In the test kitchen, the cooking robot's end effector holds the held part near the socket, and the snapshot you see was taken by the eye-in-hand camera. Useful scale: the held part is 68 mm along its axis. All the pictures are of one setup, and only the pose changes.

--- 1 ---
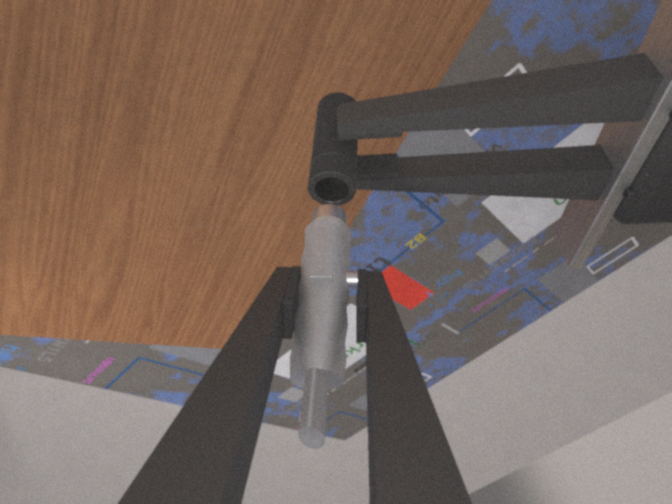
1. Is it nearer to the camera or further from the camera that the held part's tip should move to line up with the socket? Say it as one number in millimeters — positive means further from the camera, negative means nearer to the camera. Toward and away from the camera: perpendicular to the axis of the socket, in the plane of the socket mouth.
0
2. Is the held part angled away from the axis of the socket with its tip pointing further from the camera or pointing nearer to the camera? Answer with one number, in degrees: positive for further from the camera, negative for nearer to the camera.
0
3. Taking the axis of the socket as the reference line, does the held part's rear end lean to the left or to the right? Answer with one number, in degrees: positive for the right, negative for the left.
0
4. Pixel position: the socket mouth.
(331, 190)
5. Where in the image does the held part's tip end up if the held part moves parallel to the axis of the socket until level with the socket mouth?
(331, 190)

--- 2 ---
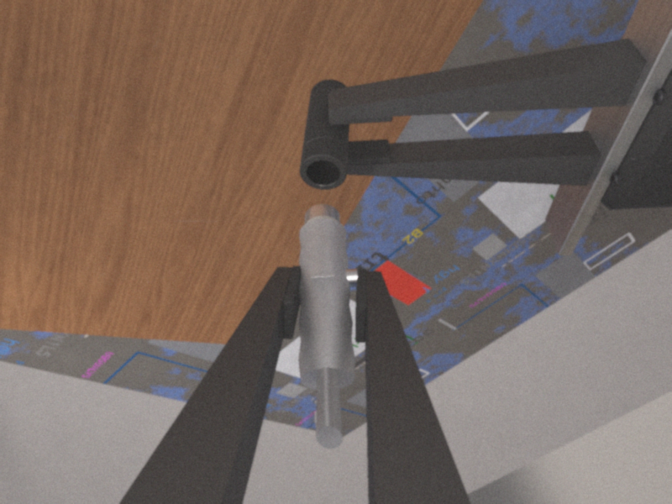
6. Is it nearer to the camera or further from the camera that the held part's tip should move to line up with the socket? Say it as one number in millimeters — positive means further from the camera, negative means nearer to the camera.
-1
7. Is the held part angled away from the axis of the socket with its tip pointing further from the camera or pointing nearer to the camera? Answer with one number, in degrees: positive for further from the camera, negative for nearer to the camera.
1
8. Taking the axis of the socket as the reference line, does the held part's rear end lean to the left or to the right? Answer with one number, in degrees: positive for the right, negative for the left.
5
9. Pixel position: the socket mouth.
(323, 173)
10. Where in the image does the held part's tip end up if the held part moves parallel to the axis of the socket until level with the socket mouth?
(325, 176)

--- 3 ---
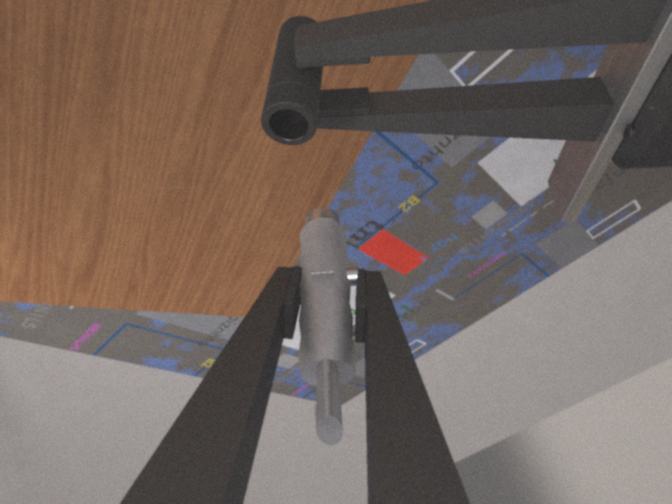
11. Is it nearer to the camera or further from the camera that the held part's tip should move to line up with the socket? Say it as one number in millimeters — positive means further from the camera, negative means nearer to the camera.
-25
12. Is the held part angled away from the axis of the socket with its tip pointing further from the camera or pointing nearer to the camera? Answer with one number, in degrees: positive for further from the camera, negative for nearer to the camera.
9
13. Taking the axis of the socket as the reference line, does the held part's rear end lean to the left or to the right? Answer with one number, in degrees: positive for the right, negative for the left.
4
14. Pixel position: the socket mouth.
(288, 125)
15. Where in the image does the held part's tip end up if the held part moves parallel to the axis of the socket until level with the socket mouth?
(325, 190)

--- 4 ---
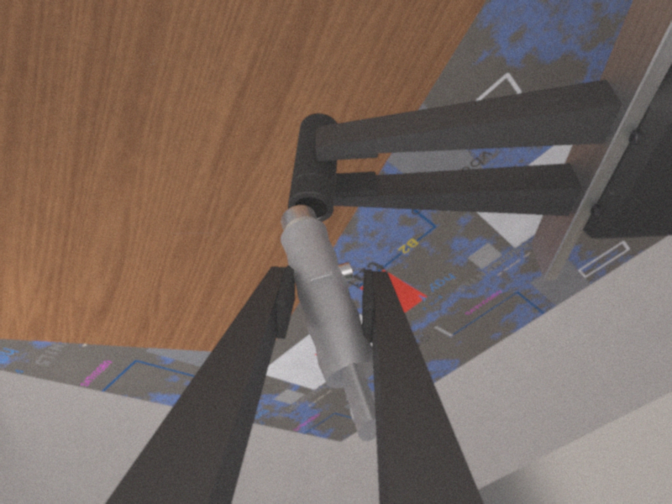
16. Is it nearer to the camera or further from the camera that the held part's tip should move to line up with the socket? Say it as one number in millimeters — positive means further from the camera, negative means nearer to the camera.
10
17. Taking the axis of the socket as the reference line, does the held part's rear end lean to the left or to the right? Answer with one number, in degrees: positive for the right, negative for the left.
20
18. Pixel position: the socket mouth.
(310, 208)
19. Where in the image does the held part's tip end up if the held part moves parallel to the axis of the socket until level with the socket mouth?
(301, 187)

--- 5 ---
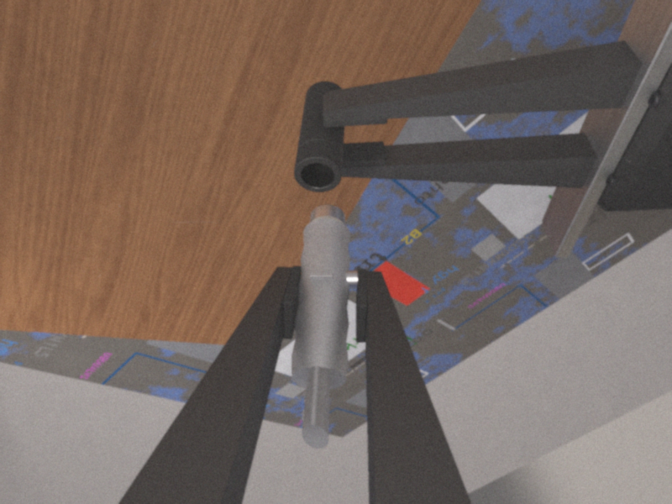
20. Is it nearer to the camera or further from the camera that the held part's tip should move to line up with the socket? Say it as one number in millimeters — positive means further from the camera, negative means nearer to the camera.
-1
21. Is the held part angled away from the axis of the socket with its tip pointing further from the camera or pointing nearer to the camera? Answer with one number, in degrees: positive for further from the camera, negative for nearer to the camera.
1
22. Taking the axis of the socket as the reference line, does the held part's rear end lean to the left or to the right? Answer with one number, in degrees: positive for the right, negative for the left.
1
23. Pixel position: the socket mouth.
(317, 176)
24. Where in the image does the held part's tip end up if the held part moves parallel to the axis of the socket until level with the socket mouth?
(330, 179)

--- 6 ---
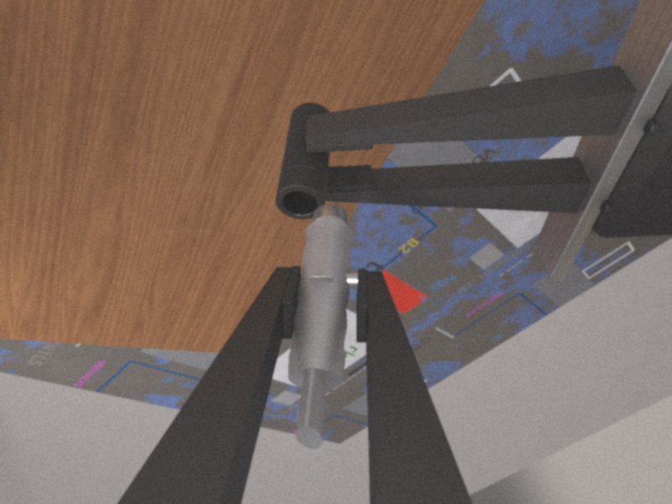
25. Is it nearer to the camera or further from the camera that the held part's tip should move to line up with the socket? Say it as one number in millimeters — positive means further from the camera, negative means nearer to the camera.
2
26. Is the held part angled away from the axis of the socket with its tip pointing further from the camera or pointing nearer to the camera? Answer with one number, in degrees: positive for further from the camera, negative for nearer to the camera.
0
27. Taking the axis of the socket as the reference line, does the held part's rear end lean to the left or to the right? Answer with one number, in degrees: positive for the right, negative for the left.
-1
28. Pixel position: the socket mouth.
(299, 203)
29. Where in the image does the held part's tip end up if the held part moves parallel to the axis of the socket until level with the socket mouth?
(332, 204)
